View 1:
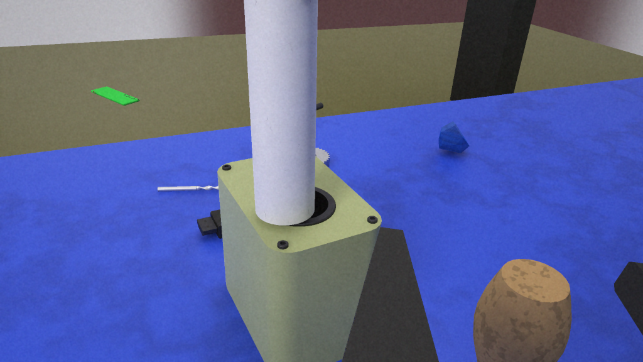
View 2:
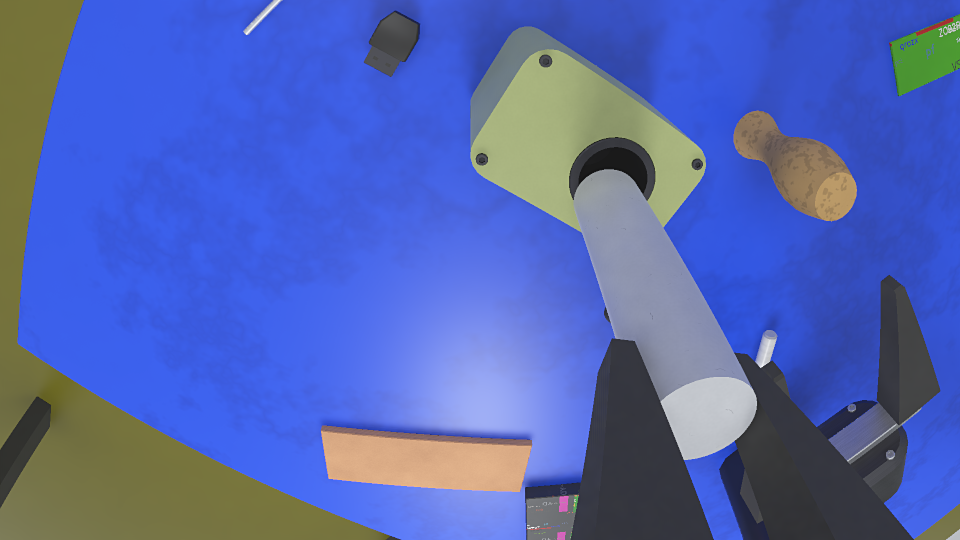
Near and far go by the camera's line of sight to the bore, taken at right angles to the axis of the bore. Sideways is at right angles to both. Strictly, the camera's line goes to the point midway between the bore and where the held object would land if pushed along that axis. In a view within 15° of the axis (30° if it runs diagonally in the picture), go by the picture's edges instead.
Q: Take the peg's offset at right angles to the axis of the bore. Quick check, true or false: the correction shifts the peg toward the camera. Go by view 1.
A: False

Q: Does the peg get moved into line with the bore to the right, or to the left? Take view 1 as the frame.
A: right

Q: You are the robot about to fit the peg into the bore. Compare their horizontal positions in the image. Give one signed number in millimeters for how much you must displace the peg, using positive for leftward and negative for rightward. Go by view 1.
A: -5.6 mm
